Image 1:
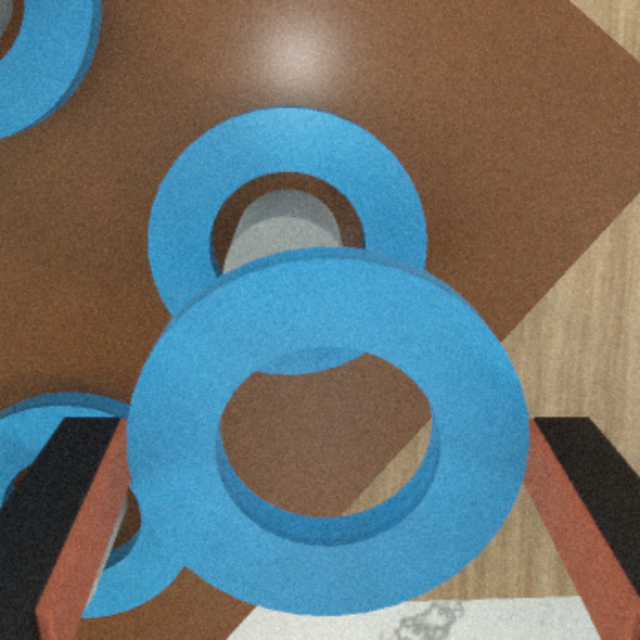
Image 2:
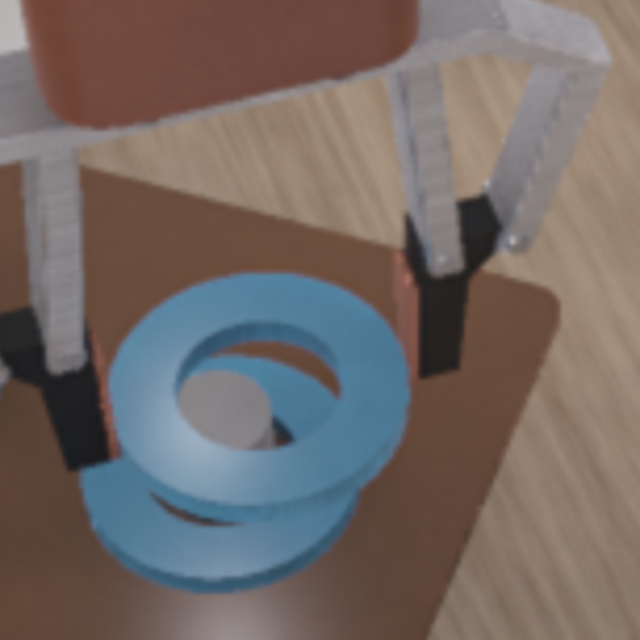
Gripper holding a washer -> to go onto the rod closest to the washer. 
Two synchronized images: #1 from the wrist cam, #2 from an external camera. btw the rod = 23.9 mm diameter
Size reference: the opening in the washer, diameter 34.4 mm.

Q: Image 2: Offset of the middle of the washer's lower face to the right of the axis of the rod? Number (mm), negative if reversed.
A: 9.8
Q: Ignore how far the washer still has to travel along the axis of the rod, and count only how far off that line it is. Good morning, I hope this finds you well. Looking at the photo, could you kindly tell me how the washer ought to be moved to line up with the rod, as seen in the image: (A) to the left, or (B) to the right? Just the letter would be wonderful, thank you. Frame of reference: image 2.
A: A
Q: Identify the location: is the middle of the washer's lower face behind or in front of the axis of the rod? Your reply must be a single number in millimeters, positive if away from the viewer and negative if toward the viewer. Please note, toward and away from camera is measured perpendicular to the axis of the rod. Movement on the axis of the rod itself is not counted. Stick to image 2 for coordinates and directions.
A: -16.1
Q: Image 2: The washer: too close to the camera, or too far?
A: Too close
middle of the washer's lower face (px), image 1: (325, 426)
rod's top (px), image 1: (285, 277)
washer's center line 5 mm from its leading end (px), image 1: (327, 445)
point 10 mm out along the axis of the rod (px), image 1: (284, 297)
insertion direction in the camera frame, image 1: [0.00, -0.23, 0.97]
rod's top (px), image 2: (215, 413)
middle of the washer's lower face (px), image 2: (260, 404)
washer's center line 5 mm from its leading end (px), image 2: (259, 388)
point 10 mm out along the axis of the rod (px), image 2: (211, 385)
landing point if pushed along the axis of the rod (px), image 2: (268, 467)
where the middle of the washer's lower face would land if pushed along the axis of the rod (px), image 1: (320, 360)
